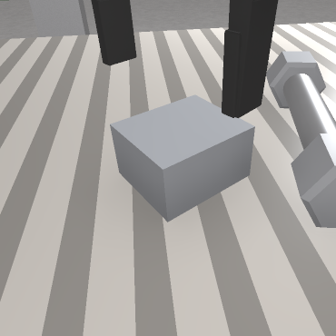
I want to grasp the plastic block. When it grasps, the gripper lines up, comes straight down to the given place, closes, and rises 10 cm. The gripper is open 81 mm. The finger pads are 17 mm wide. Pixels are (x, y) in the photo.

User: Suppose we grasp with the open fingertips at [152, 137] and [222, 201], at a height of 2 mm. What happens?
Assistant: It's held firmly, and lifts cleanly.
